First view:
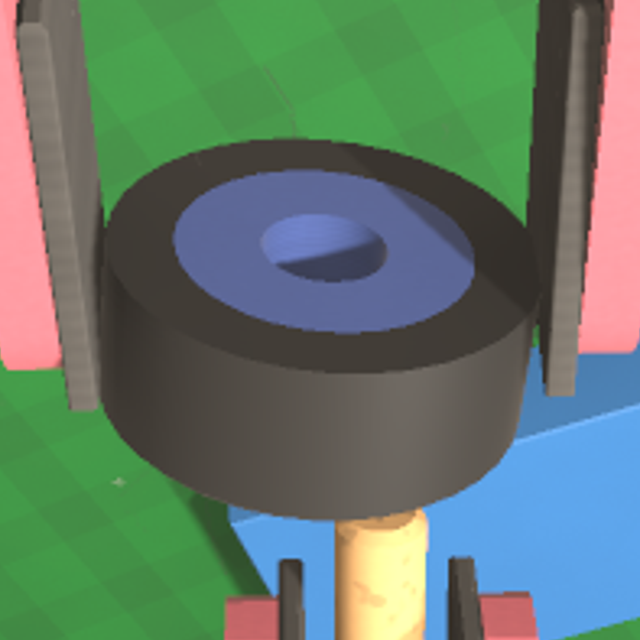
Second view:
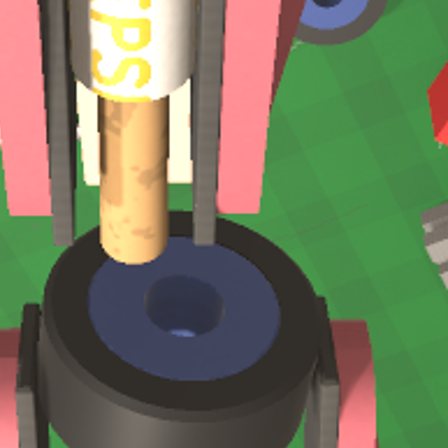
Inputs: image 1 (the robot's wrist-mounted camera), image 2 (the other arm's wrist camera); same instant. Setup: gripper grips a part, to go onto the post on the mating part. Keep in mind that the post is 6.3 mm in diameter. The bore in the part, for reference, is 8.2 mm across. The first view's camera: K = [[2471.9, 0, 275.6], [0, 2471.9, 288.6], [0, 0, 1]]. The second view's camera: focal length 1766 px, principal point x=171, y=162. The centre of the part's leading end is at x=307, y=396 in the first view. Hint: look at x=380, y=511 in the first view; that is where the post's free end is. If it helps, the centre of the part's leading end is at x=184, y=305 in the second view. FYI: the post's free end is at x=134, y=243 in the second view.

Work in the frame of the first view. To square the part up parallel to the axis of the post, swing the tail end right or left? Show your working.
Leading end at x=307, y=396
10 mm back along its center line: x=322, y=270
If it were straight, that would be at x=306, y=265
The difference has a component of 15.5 px right
At about 15.52 px/mm, that's 15.5 / 15.52 = 1.0 mm
Its tail end leans asin(1.0 / 10) = 6° that way, so its leading end points left
Answer: Left
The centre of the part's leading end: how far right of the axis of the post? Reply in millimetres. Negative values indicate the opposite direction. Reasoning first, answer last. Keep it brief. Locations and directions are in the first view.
Leading end at x=307, y=396, post at x=380, y=511
Gap along the axis ≈ 9.4 mm
Pushed straight on, it lands at x=308, y=512
Its miss has a component of 72.0 px left
Scale that way ≈ 14.62 px/mm
Offset = 72.0 / 14.62 = 4.9 mm
Answer: -4.9
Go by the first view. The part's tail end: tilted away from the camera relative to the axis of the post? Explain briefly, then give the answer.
If it were straight, the part would be seen about 58° from end-on
It's seen about 55° from end-on
Its tail end leans 58 - 55 = 3° towards the camera, so its leading end points away from the camera
Answer: No
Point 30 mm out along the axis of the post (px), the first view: x=384, y=116
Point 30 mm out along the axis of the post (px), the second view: x=135, y=425
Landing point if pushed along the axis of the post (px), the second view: x=186, y=243
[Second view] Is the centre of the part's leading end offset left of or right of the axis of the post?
Right
